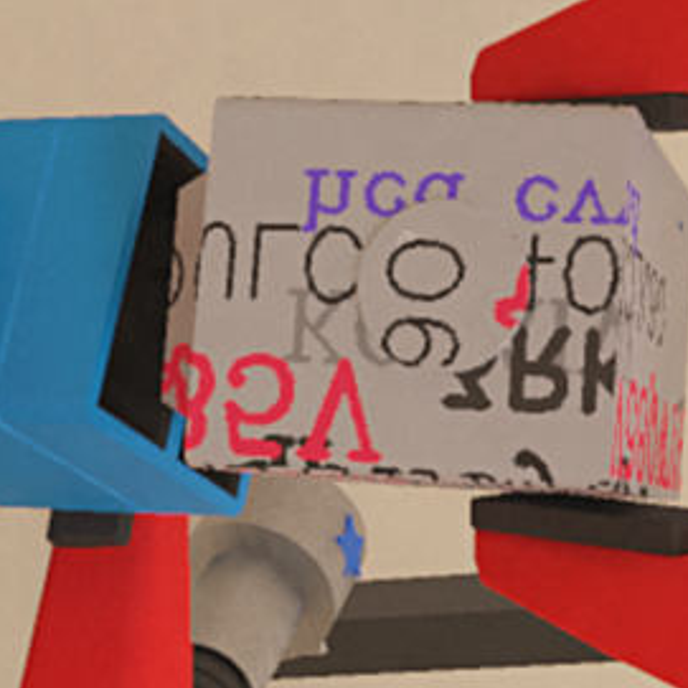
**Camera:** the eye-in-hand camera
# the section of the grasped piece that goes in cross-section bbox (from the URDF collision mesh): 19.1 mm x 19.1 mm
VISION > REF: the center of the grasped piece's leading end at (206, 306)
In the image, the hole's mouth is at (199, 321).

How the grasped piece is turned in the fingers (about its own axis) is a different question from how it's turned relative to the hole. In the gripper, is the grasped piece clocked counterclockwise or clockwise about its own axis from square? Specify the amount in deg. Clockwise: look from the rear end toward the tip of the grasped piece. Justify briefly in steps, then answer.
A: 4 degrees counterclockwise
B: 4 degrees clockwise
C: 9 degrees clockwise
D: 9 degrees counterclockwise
Across its tip, its midline runs from (198, 407) to (215, 207)
Square in the fingers, that would run from (204, 406) to (209, 205)
So it's rolled about 9° clockwise
Answer: C
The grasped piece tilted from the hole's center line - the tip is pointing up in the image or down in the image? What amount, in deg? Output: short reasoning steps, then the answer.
Tip at (206, 306)
30 mm back along its center line: (580, 322)
If it were straight, that would be at (563, 306)
The difference has a component of 15.6 px down in the image
At about 13.26 px/mm, that's 15.6 / 13.26 = 1.2 mm
Its rear end leans asin(1.2 / 30) = 2° that way, so its tip points up in the image
Answer: 2 degrees up
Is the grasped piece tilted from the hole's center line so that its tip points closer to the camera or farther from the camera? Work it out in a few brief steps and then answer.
If it were straight, the grasped piece would be seen about 60° from end-on
It's seen about 70° from end-on
Its rear end leans 70 - 60 = 10° farther from the camera, so its tip points closer to the camera
Answer: closer
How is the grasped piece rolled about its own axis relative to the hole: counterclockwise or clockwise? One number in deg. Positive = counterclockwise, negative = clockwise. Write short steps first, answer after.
Across its tip, its midline runs from (198, 407) to (215, 207)
Matched to the hole, that would run from (189, 401) to (223, 215)
So it's rolled about 16° counterclockwise
Answer: 16
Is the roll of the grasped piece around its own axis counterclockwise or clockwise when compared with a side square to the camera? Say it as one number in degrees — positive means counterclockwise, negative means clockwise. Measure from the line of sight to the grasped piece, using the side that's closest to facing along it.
-6
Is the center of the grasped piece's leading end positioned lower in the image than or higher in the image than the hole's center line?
higher
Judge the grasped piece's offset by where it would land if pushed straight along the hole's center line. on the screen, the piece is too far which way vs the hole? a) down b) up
b
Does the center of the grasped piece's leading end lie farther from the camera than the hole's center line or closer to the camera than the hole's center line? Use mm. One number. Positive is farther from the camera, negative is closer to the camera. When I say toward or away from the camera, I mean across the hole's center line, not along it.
-3.0
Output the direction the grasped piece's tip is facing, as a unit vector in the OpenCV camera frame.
[-0.98, -0.04, 0.17]
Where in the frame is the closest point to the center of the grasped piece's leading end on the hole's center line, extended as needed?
(225, 321)
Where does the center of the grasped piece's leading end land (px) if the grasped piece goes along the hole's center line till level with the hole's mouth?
(181, 306)
